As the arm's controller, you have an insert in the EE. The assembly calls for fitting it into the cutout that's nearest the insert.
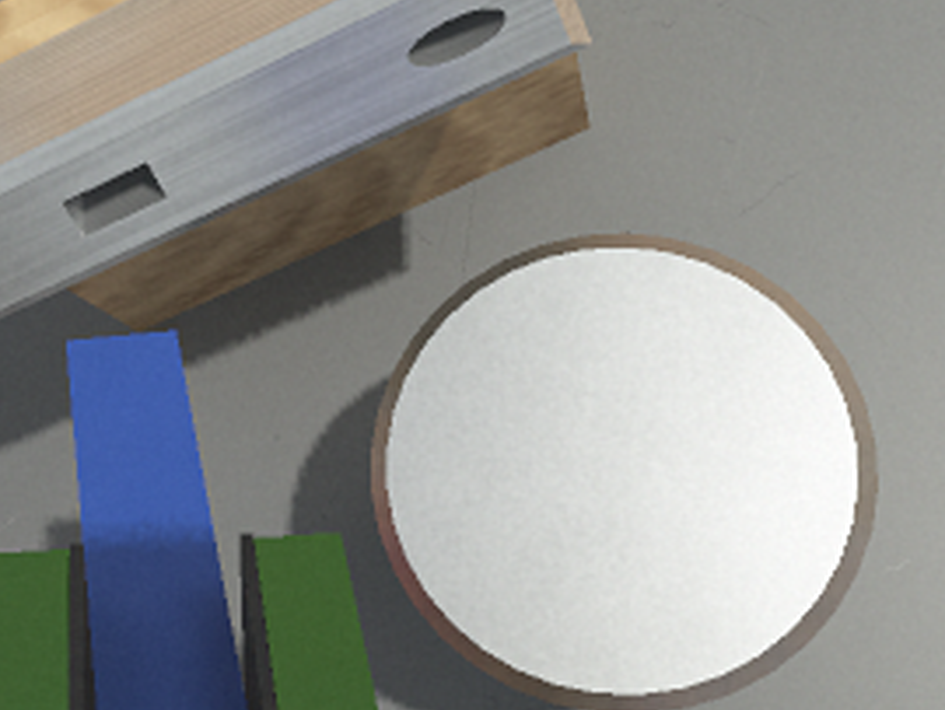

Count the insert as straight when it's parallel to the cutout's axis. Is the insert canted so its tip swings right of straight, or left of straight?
Left
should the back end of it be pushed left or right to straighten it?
left
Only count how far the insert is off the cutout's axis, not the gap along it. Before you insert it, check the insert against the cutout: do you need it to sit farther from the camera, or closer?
Farther
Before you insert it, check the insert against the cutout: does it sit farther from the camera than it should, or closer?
Closer
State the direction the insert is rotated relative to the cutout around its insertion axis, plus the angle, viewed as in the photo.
clockwise, 23.7°
